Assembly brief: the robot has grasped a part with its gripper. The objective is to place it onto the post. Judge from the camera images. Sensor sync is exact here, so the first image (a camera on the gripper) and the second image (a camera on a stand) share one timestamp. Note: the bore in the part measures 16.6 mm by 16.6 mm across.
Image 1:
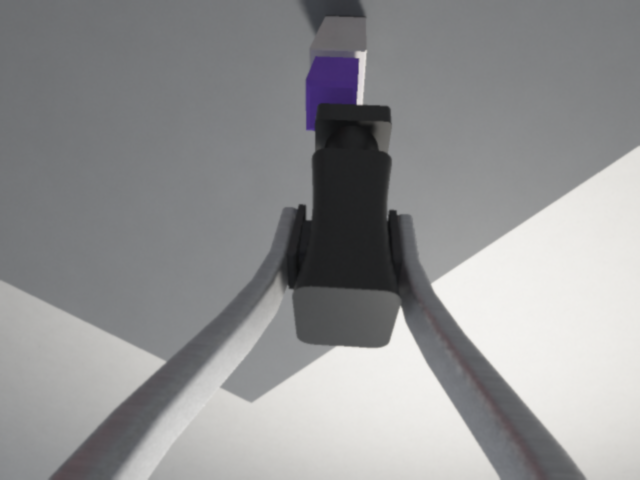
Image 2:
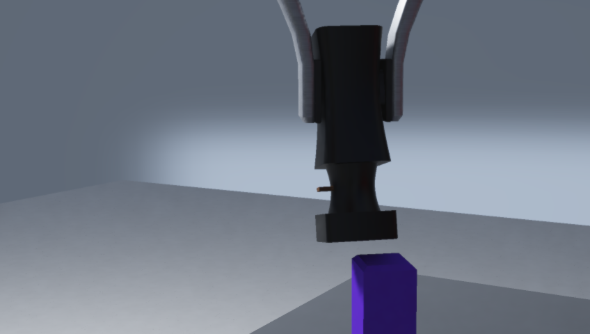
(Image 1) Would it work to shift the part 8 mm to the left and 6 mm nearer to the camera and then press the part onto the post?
Not yet. Tilt the part's tail end 13° nearer to the camera, pivoting on its leading end. Then make that move, and push it straight on.
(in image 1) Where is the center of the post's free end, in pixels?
(330, 108)
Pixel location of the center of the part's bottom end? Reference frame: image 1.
(352, 135)
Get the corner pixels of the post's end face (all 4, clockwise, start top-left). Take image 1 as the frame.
(309, 86), (353, 88), (350, 130), (309, 128)
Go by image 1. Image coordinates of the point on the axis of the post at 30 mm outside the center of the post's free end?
(322, 149)
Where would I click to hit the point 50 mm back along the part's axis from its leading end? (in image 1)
(346, 262)
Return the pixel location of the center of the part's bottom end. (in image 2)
(355, 240)
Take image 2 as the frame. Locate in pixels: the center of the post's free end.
(383, 259)
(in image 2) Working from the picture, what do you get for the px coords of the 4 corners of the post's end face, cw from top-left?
(357, 254), (398, 252), (410, 263), (367, 265)
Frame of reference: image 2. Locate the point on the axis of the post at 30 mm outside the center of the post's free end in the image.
(384, 162)
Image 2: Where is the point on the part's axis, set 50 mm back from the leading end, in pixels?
(346, 82)
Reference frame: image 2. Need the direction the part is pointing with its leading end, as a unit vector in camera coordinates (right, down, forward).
[0.05, 1.00, -0.08]
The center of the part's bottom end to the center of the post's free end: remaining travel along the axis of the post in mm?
5 mm
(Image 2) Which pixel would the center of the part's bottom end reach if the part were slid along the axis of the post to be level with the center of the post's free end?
(355, 254)
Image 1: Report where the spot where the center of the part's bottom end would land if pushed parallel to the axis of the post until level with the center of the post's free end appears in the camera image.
(352, 129)
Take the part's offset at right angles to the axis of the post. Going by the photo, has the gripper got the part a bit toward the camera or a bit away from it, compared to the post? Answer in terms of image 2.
A bit away from the camera, 5 mm.
